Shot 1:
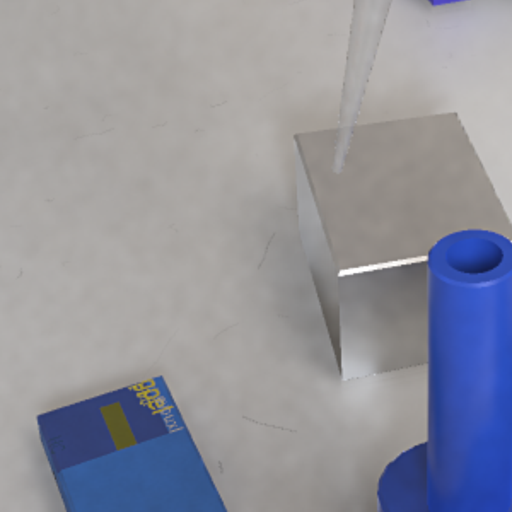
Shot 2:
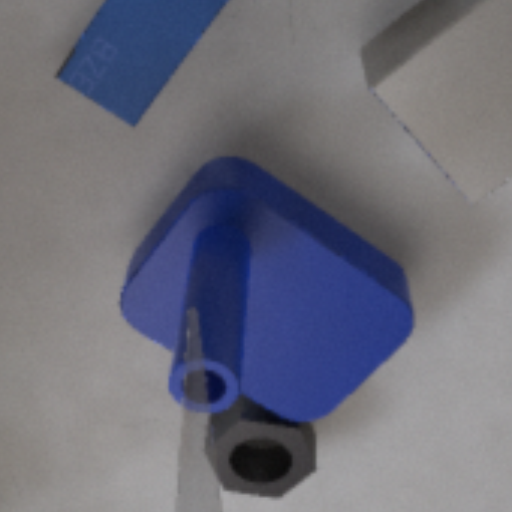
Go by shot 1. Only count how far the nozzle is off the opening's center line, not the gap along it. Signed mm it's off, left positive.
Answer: 18 mm

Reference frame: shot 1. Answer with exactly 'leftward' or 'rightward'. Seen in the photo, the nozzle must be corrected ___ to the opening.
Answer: rightward

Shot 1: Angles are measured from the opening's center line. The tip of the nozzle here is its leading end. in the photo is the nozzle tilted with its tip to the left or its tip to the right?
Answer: left

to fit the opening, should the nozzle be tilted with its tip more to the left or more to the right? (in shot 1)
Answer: right

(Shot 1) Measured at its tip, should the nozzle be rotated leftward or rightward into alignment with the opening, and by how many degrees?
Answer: Rightward, 11.4°

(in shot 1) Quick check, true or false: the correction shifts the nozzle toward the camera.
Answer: True
